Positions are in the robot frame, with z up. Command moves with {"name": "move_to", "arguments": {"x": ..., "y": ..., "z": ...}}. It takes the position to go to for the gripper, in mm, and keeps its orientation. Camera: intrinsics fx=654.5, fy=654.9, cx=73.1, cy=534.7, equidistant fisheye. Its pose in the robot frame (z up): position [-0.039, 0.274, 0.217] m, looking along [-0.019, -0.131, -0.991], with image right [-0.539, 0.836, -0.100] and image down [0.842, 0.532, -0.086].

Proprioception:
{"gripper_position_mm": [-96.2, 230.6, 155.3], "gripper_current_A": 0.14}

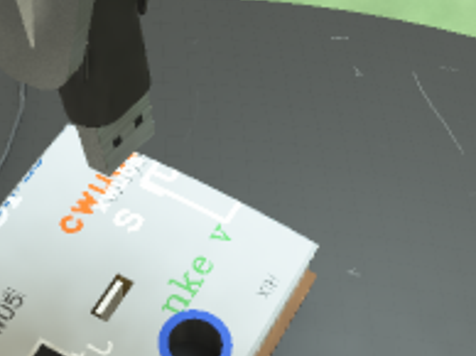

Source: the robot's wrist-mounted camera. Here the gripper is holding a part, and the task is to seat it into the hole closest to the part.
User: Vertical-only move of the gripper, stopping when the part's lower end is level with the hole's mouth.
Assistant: {"name": "move_to", "arguments": {"x": -96.2, "y": 230.6, "z": 101.8}}
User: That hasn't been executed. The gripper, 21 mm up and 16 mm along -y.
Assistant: {"name": "move_to", "arguments": {"x": -96.2, "y": 214.6, "z": 176.3}}
